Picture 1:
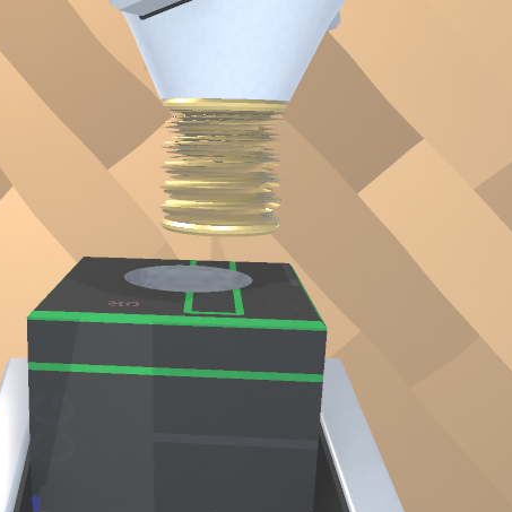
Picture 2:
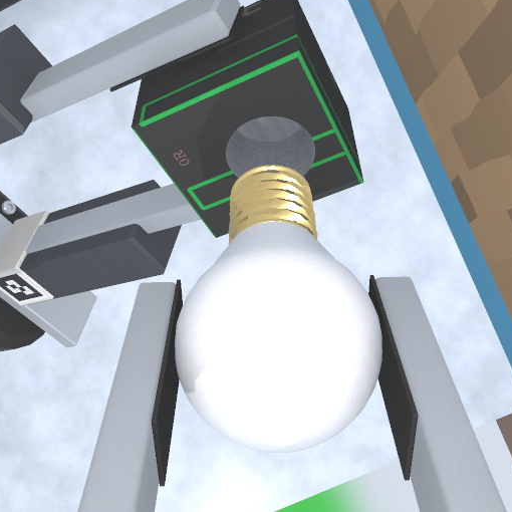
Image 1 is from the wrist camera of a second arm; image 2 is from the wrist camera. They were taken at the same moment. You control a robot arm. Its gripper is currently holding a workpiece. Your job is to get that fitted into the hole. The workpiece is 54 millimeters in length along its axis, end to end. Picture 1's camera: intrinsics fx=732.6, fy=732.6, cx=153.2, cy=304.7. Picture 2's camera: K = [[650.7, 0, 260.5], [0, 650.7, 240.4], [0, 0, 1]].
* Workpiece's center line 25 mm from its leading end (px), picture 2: [275, 288]
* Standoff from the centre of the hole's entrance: 7.6 mm
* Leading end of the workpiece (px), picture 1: [219, 228]
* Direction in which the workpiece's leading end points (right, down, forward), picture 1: [-0.02, 0.97, 0.24]
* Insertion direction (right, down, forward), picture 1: [-0.02, 0.97, 0.24]
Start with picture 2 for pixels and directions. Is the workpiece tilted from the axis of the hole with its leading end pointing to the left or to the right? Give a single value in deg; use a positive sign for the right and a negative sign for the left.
0
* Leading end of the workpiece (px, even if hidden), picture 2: [270, 195]
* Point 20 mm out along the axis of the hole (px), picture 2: [273, 219]
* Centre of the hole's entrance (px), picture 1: [188, 277]
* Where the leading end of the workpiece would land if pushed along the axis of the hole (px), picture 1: [217, 281]
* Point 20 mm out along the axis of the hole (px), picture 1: [192, 135]
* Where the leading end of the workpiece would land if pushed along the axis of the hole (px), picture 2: [269, 172]
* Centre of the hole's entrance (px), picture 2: [270, 154]
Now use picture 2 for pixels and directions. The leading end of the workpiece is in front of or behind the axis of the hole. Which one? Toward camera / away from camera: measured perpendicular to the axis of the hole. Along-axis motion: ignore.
Behind
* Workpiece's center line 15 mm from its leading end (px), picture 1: [223, 116]
